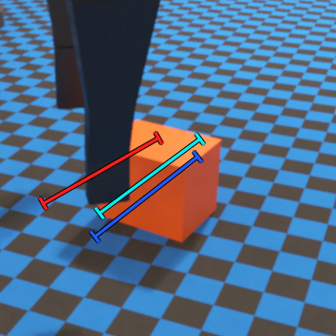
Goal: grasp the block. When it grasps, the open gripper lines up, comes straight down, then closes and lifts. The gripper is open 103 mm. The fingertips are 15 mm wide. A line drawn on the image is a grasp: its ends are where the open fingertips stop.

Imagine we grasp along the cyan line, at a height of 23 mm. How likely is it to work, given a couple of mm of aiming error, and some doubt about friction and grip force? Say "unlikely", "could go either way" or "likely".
likely
